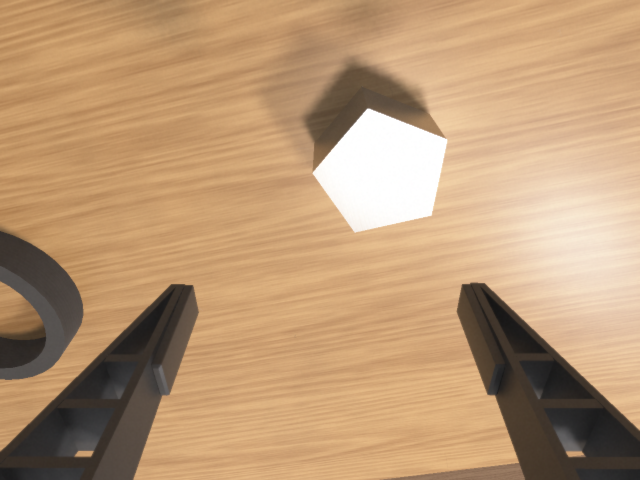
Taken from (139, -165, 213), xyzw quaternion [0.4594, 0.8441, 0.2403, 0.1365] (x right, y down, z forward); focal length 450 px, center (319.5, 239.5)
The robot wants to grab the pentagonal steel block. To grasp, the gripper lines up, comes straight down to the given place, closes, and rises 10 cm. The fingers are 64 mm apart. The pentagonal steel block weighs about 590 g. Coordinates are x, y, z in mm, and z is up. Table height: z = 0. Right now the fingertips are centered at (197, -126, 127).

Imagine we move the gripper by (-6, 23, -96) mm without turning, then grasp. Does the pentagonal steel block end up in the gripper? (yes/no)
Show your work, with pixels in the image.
Open fingertips: (304, 170) and (452, 168)
Their height above the table: 31 mm
Way in: clear.
The fingers overlap it by 5 mm from their tips.
Width at the pads: 54 mm
Once gripped, the pads press on it head-on.
Weight: about 590 g
Center of mass: (378, 160), 3 mm horizontally from the middle of where it's gripped
The pads can hold that.
Answer: yes

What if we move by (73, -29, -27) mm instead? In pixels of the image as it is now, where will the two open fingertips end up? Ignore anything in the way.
(53, 349) and (235, 349)

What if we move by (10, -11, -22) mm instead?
(165, 255) and (385, 254)

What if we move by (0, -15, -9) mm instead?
(151, 249) and (404, 248)

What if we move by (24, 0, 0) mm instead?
(160, 355) and (398, 355)

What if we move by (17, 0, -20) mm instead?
(189, 291) and (403, 290)

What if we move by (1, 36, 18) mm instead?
(317, 417) and (593, 417)
